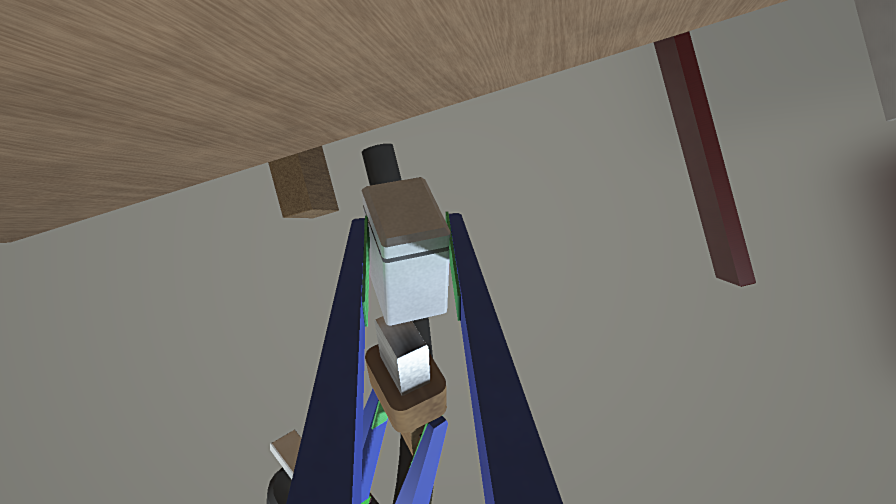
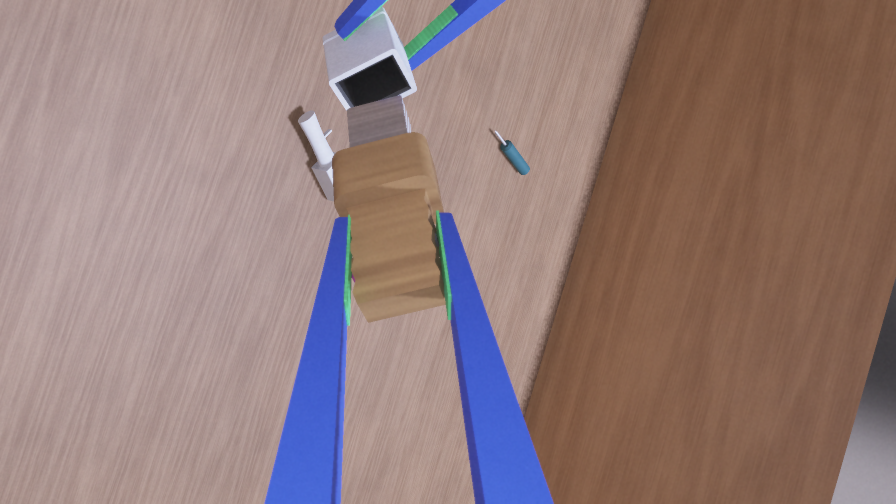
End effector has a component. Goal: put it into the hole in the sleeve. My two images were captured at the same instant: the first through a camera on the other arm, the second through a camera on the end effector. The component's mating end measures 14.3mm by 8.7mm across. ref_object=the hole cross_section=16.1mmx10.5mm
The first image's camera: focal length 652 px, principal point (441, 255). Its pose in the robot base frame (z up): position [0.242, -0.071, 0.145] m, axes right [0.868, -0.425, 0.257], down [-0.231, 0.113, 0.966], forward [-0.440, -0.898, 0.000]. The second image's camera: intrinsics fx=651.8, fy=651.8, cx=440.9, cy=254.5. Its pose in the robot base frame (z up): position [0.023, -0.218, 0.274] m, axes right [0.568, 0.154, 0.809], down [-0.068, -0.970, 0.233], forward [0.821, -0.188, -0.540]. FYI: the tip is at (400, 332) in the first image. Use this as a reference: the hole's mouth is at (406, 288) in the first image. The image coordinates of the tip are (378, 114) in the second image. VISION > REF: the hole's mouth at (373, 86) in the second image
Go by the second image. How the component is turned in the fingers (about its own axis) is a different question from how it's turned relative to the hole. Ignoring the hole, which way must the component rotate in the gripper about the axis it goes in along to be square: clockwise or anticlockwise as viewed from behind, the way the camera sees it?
clockwise
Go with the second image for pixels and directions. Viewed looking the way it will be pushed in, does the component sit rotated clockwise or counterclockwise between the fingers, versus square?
counterclockwise
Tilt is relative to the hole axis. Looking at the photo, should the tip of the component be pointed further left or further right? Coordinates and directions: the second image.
It should be pointed further left.
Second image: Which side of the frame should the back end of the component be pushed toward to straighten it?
Right
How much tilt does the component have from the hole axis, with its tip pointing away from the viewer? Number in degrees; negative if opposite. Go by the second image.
-5
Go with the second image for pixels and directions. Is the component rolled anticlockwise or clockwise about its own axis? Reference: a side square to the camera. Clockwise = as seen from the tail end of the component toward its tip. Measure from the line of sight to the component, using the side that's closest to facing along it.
anticlockwise
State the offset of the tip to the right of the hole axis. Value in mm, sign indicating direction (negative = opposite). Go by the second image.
-0.4
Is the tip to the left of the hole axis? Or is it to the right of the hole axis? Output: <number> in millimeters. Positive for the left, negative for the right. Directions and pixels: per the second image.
0.4
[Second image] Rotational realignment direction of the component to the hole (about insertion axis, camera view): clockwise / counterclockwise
counterclockwise
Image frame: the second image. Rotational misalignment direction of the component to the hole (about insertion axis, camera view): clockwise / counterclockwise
clockwise
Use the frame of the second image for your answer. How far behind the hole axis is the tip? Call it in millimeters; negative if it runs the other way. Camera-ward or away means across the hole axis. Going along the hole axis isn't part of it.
-1.7
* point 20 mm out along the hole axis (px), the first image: (407, 339)
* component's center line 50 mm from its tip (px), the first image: (410, 417)
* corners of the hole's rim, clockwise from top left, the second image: (338, 84), (391, 57), (407, 87), (357, 112)
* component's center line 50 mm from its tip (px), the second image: (398, 268)
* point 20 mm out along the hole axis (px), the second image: (383, 128)
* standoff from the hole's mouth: 16.0 mm
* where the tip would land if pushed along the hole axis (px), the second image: (370, 81)
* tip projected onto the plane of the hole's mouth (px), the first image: (399, 290)
